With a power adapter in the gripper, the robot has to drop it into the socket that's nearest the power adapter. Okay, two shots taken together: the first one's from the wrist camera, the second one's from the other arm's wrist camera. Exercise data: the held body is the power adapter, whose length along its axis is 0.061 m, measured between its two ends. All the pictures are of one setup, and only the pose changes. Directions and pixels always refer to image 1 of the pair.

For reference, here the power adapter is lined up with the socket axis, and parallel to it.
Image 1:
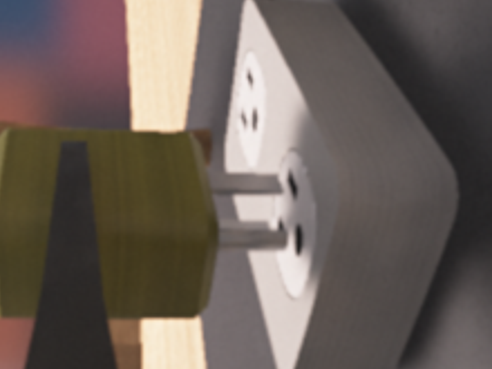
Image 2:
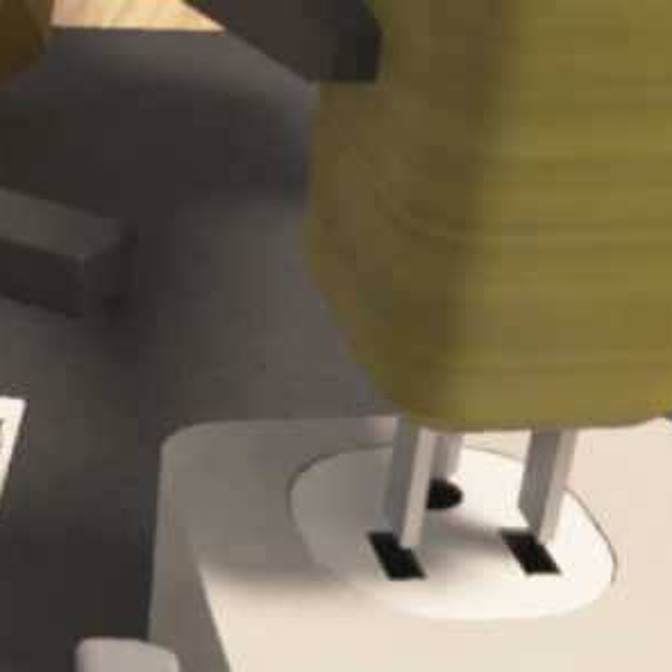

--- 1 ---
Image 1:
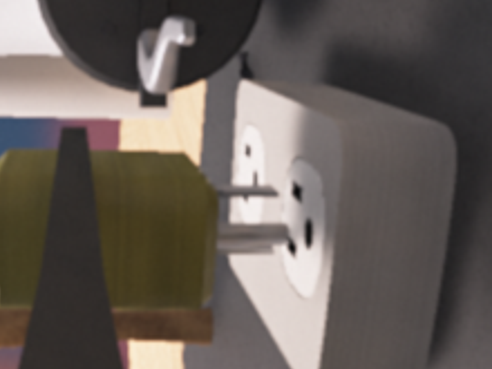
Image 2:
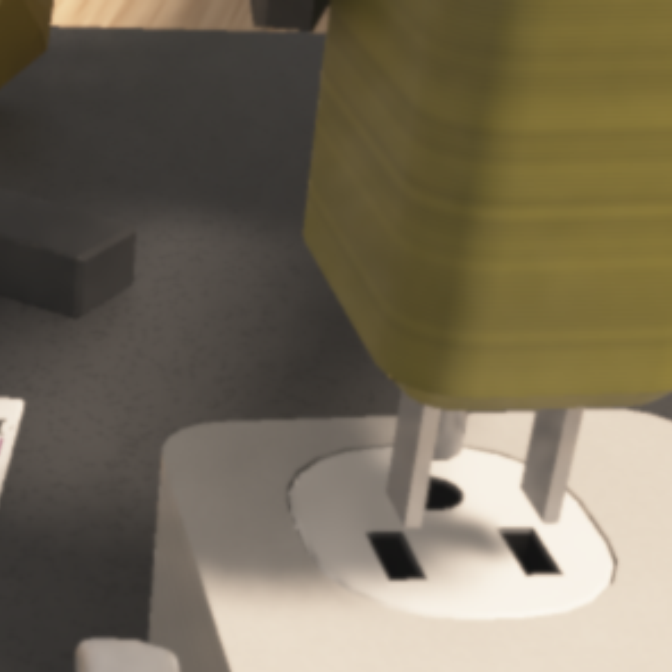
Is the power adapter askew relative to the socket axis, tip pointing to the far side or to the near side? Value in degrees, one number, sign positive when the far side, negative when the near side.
-0.1

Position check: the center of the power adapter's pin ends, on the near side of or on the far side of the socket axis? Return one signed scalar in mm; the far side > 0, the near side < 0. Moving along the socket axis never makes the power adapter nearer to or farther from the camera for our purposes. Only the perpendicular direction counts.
0.0

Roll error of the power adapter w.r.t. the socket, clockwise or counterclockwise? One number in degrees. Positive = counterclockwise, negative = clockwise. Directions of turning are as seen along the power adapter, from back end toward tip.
0.0

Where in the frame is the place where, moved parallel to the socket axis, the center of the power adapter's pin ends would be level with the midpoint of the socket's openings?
[300, 226]

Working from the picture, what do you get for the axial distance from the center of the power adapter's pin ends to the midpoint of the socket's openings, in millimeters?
4.6
